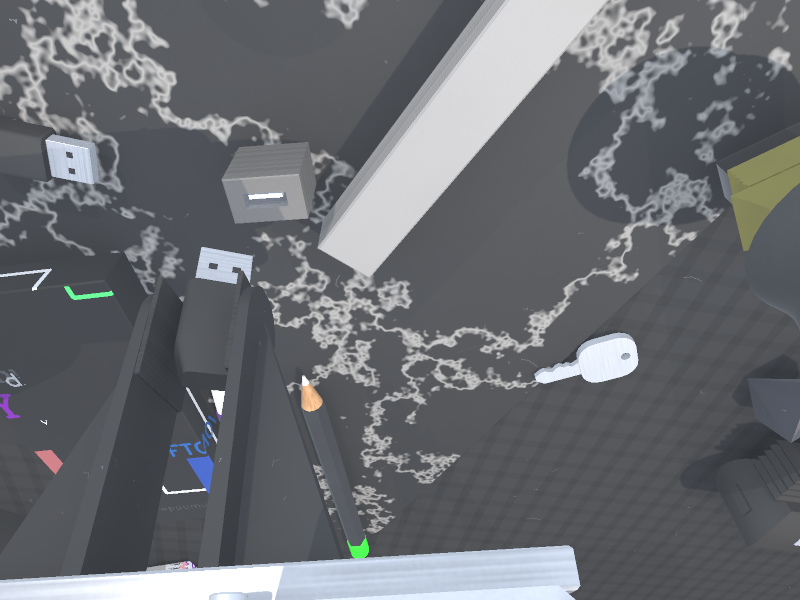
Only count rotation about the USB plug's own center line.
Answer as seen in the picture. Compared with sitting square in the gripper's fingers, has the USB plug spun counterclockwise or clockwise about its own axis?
Clockwise
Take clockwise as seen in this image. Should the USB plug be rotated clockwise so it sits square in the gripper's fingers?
No
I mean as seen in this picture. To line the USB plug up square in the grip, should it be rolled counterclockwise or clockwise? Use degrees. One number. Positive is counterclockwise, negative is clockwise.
+25
